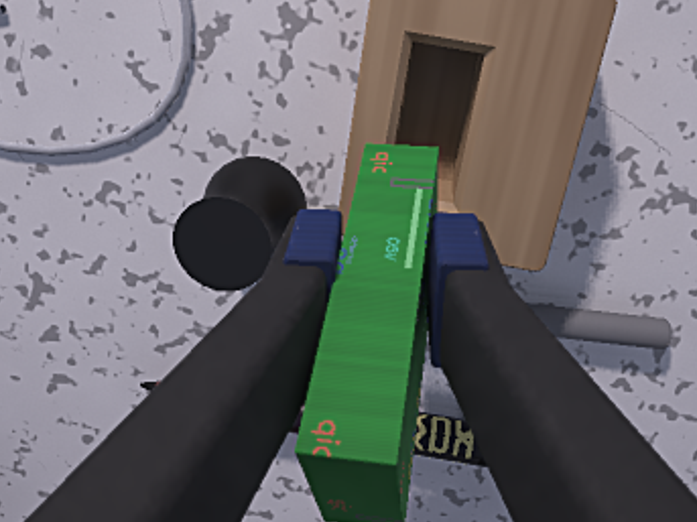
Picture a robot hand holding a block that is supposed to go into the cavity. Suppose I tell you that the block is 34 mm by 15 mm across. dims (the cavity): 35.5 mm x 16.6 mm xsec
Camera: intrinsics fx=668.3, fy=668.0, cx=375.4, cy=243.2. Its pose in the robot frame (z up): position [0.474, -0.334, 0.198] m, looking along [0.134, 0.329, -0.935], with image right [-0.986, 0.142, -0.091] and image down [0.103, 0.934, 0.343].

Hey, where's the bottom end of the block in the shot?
(404, 200)
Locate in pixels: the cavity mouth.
(433, 126)
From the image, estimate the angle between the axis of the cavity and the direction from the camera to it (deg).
10
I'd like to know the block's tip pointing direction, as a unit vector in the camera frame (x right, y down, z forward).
[0.15, -0.78, 0.61]
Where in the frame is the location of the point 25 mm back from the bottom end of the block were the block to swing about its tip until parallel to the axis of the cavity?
(397, 238)
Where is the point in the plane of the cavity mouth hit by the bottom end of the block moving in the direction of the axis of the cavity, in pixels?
(406, 187)
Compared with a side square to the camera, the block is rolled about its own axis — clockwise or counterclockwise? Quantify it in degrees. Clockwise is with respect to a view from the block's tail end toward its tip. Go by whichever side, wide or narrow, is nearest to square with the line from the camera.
8° counterclockwise
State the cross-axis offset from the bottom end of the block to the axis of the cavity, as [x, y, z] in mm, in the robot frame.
[-7.9, -13.7, 0.0]
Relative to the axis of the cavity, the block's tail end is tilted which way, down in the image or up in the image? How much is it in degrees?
31° down
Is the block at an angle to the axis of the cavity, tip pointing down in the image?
no
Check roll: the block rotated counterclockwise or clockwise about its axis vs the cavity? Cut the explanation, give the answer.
counterclockwise
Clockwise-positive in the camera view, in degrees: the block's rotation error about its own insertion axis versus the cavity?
-9°
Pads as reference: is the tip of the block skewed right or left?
right
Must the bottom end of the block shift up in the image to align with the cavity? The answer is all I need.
yes
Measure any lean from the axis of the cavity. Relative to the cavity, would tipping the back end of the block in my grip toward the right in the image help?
Yes
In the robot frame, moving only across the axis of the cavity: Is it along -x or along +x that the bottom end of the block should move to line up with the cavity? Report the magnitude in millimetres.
8 mm -x
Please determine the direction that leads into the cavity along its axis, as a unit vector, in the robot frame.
[0.00, 0.00, -1.00]
